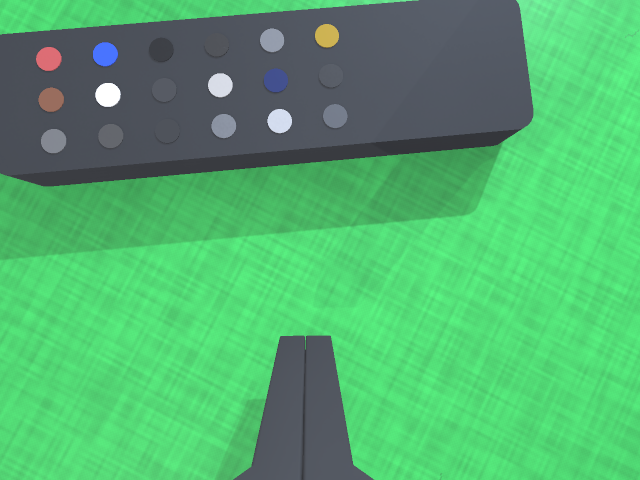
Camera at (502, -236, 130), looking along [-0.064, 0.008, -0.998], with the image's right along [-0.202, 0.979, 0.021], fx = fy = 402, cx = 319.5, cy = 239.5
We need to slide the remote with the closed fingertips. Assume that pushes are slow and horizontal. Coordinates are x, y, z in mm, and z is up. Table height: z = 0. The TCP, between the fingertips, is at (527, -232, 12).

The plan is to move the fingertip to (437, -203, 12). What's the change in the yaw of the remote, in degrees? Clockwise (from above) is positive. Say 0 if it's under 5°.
-15

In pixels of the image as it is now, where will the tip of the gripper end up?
(463, 73)

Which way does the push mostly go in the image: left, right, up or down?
up
